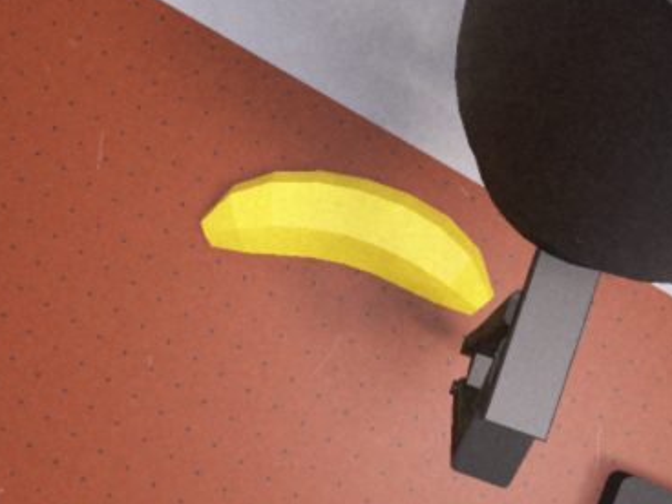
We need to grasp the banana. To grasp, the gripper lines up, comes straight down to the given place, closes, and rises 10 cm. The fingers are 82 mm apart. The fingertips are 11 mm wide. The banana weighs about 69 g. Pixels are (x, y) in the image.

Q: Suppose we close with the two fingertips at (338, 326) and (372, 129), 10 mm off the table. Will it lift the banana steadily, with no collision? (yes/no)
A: yes
